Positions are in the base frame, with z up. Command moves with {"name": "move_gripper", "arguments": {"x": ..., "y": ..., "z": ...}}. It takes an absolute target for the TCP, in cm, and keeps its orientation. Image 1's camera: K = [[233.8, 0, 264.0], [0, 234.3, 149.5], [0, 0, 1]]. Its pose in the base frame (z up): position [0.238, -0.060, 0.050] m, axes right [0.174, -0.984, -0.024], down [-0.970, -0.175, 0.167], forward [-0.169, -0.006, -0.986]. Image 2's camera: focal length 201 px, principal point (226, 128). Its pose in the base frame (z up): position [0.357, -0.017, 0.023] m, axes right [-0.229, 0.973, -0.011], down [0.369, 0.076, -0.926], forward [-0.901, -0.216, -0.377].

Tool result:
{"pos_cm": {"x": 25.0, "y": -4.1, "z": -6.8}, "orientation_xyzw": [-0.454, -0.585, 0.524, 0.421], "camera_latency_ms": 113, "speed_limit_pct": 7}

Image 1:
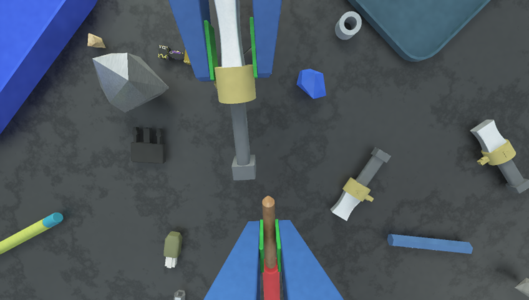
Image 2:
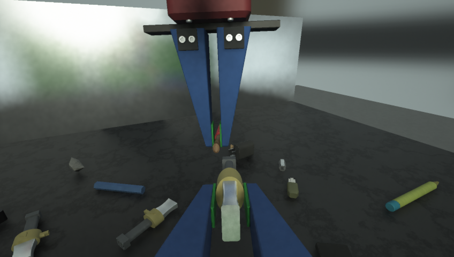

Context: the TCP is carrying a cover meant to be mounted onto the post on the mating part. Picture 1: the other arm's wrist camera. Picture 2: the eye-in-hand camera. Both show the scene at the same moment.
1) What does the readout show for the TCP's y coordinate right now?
-4.1 cm
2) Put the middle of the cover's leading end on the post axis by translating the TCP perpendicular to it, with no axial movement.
{"name": "move_gripper", "arguments": {"x": 25.0, "y": -5.4, "z": -5.6}}
